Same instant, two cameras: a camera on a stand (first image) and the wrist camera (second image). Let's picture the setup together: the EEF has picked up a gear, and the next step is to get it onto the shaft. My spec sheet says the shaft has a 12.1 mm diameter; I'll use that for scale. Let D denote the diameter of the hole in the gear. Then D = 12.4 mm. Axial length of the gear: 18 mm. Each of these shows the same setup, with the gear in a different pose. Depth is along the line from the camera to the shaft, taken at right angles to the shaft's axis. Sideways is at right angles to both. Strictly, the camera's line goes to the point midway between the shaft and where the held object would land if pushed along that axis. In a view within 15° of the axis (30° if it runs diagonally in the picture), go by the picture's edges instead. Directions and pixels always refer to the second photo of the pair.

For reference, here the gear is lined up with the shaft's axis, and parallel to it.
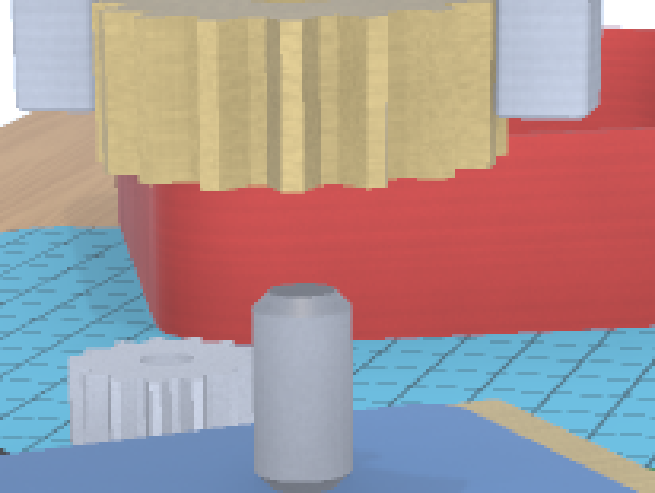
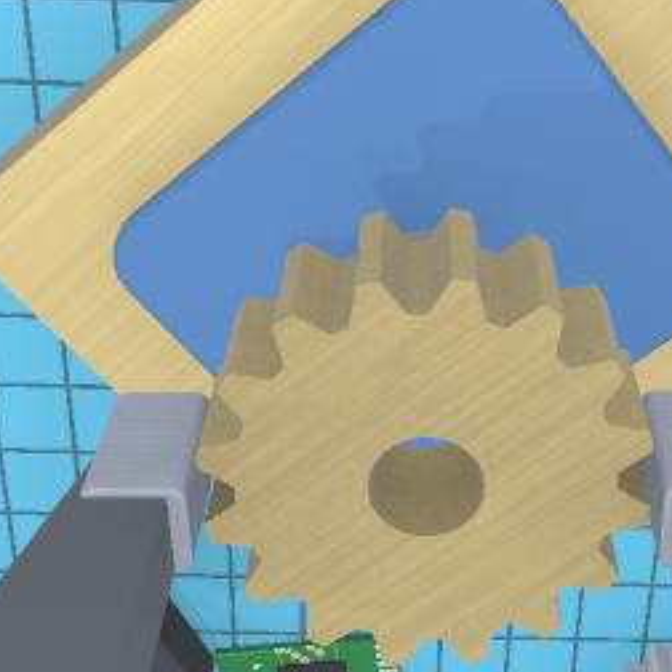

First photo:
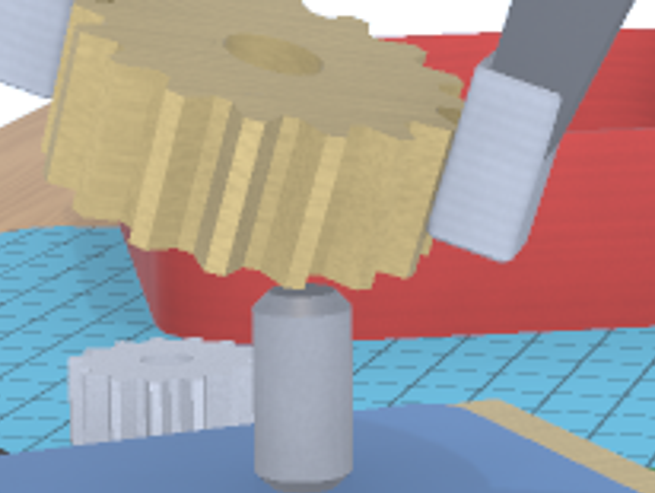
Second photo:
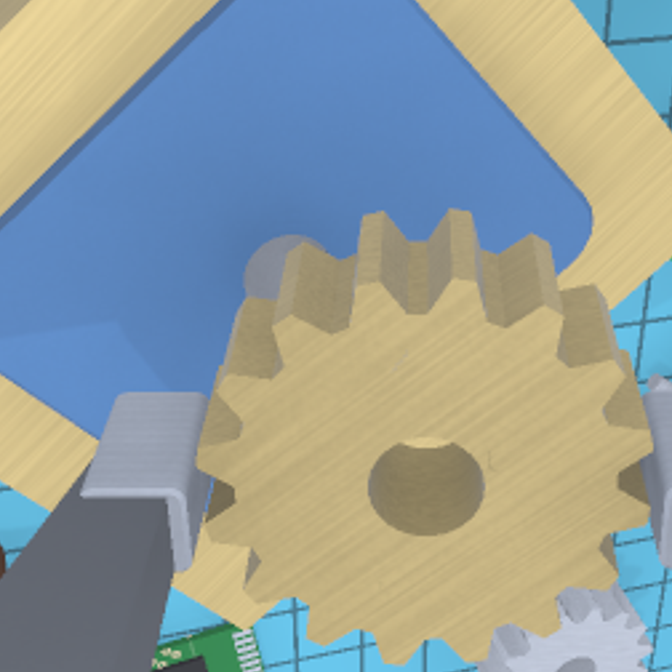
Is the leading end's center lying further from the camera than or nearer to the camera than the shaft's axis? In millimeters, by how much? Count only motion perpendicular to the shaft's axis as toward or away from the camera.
further, 3 mm

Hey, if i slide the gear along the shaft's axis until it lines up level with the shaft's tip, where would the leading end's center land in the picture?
(399, 355)

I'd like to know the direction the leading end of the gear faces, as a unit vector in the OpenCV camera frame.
[-0.02, -0.51, 0.86]

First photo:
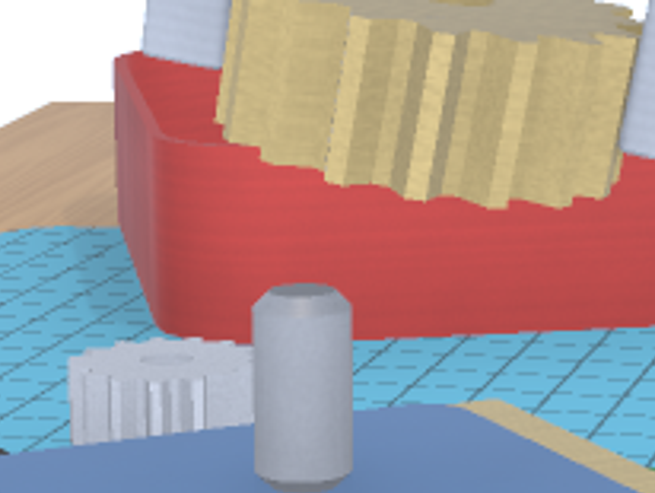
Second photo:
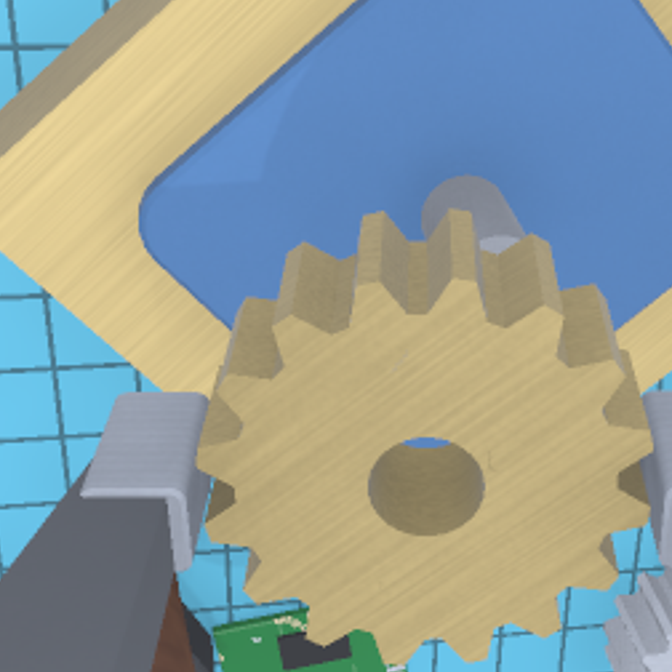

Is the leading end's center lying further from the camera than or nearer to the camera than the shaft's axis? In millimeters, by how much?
further, 1 mm

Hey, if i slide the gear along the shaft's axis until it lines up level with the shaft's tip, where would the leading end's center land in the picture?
(402, 339)

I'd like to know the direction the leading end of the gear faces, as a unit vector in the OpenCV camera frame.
[-0.02, -0.51, 0.86]
